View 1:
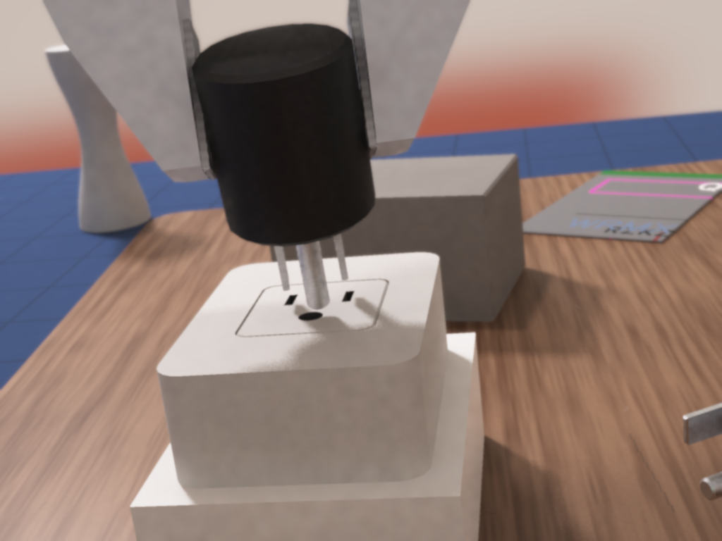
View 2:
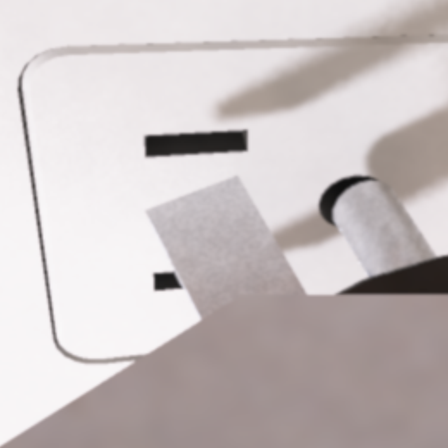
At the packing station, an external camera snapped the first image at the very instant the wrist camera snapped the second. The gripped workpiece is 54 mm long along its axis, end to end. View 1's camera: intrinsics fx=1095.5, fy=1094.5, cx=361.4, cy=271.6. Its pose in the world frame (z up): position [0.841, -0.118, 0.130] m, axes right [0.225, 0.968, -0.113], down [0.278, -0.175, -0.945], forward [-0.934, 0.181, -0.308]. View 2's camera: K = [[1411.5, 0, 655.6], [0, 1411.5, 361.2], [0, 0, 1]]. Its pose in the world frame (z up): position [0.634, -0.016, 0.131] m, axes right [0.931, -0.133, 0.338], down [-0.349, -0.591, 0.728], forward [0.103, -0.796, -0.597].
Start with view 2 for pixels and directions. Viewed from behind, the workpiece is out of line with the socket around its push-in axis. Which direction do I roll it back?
Clockwise
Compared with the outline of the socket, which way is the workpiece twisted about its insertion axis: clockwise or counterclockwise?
It's twisted counterclockwise.
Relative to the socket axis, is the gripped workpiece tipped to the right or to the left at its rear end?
Right
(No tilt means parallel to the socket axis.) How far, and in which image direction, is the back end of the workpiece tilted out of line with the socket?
11° to the right
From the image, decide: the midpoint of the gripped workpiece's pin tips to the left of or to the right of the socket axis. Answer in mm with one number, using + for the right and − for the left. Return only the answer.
0
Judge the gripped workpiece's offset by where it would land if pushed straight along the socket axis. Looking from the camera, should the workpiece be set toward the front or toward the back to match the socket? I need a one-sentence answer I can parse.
It should be set toward the back.
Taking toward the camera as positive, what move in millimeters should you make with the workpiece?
-1 mm
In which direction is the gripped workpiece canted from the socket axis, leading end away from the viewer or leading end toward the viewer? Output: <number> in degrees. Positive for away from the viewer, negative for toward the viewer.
-3
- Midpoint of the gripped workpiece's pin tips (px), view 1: (316, 290)
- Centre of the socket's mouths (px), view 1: (315, 306)
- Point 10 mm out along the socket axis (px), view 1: (309, 262)
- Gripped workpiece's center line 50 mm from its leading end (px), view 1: (274, 66)
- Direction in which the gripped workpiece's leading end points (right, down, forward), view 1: [0.14, 0.86, 0.49]
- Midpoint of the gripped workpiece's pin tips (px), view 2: (284, 232)
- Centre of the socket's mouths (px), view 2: (272, 208)
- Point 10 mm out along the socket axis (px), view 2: (298, 305)
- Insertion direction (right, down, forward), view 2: [-0.34, -0.73, 0.60]
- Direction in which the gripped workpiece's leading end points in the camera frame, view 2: [-0.51, -0.69, 0.51]
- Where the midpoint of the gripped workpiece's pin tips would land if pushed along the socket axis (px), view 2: (275, 199)
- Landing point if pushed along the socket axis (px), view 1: (319, 306)
